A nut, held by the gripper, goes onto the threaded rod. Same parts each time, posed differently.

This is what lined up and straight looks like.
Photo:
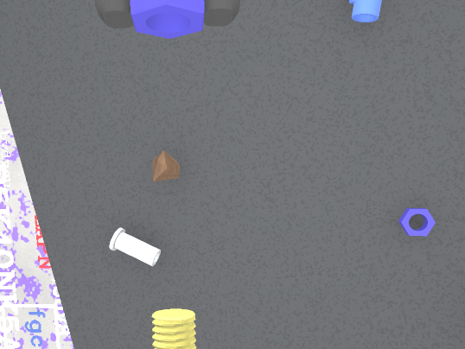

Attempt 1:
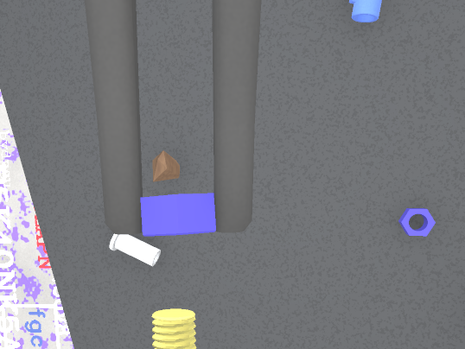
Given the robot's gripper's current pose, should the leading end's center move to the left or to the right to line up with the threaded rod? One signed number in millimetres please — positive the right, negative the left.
-1

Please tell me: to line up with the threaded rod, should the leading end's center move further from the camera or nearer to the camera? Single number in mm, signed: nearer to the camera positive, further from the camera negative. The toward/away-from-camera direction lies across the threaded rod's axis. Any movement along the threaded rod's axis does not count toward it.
+1

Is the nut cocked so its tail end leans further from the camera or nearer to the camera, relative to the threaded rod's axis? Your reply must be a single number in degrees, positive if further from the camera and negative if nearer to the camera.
0
